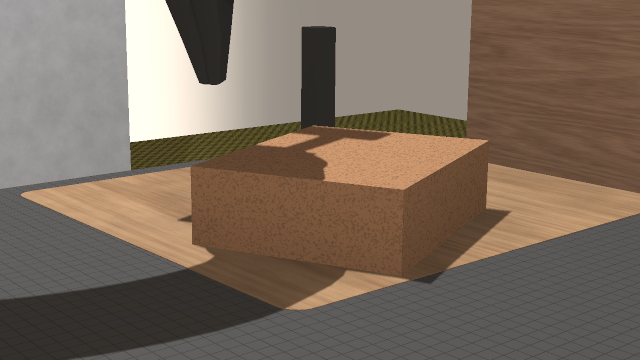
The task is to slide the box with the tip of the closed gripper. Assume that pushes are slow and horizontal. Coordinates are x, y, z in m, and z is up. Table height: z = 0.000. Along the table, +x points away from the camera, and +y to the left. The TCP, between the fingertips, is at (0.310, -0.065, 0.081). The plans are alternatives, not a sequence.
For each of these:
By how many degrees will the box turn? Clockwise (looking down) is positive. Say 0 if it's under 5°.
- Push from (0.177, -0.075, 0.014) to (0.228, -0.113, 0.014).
0
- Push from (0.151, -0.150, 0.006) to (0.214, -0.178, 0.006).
-12
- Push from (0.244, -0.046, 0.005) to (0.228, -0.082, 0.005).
-15
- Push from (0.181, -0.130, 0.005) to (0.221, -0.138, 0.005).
0
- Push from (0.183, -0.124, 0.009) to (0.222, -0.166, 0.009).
-15
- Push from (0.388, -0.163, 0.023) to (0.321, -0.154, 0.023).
0
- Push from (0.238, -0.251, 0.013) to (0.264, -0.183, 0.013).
0
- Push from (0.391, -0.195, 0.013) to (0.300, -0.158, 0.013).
0
